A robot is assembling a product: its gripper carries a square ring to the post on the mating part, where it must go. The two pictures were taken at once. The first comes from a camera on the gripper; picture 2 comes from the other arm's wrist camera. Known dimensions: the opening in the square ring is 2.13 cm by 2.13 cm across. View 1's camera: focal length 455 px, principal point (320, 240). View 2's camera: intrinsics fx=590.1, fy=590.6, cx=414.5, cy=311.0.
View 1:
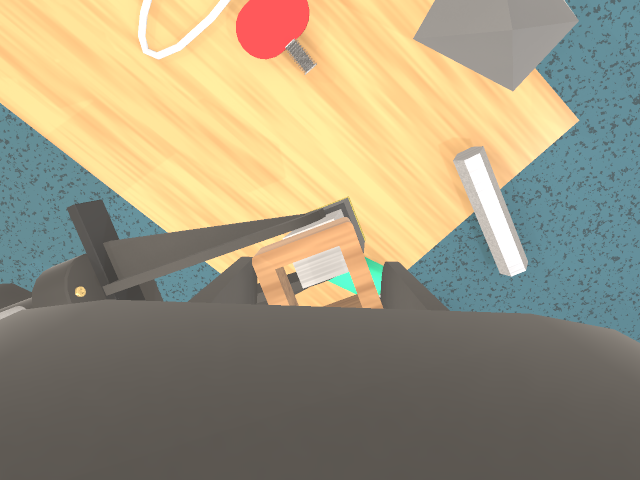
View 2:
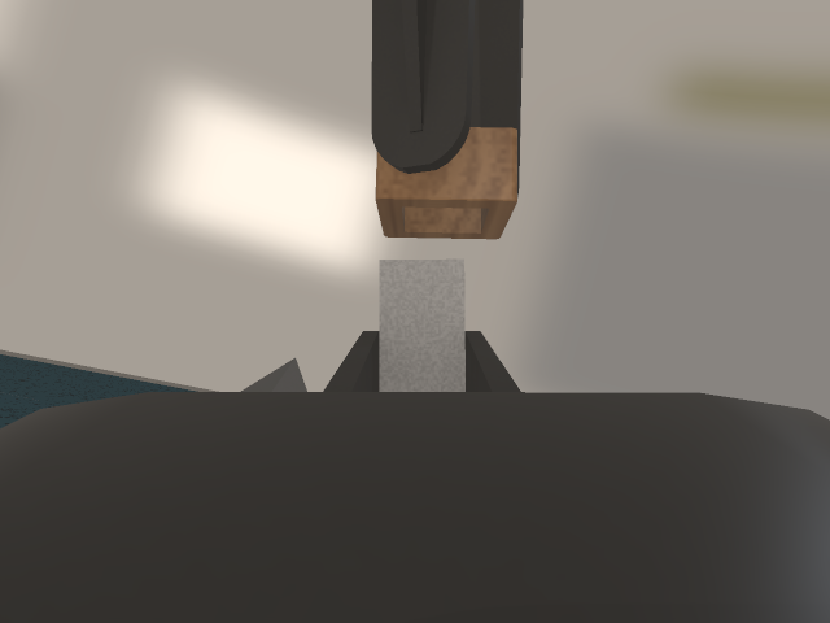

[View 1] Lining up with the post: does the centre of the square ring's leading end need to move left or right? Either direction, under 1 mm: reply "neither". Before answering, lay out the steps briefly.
Leading end at (319, 276), post at (318, 254)
Gap along the axis ≈ 11.3 mm
Pushed straight on, it lands at (322, 269)
Its miss has a component of 4.9 px right
Scale that way ≈ 2.65 px/mm
Offset = 4.9 / 2.65 = 1.8 mm
Answer: left

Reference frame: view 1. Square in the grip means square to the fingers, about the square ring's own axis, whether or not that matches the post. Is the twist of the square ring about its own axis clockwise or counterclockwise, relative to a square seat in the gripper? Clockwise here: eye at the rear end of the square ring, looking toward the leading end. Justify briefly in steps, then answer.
Across its leading end, its midline runs from (275, 292) to (364, 259)
Square in the fingers, that would run from (272, 274) to (367, 277)
So it's rolled about 22° counterclockwise
Answer: counterclockwise

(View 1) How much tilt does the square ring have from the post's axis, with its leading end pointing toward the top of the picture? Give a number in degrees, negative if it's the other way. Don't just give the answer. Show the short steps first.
Leading end at (319, 276)
10 mm back along its center line: (319, 283)
If it were straight, that would be at (316, 283)
The difference has a component of 0.4 px toward the top of the picture
At about 2.95 px/mm, that's 0.4 / 2.95 = 0.1 mm
Its rear end leans asin(0.1 / 10) = 1° that way, so its leading end points toward the bottom of the picture
Answer: -1

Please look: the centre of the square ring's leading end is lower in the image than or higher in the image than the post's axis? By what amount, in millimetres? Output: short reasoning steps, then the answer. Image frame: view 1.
Leading end at (319, 276), post at (318, 254)
Gap along the axis ≈ 11.3 mm
Pushed straight on, it lands at (322, 269)
Its miss has a component of 15.0 px toward the bottom of the picture
Scale that way ≈ 2.61 px/mm
Offset = 15.0 / 2.61 = 5.7 mm
Answer: lower, 5.7 mm

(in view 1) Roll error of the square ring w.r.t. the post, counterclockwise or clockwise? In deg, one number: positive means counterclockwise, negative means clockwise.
-1

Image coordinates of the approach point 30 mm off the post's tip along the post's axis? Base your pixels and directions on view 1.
(306, 272)

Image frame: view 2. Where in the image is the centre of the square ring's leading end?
(444, 221)

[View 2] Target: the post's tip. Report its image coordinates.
(421, 264)

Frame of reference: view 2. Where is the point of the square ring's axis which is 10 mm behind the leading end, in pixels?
(444, 184)

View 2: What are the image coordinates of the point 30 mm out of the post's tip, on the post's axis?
(420, 150)

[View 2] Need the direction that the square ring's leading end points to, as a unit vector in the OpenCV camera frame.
[-0.02, 0.99, -0.15]

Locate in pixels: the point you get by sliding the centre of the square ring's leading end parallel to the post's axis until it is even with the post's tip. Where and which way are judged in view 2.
(444, 264)
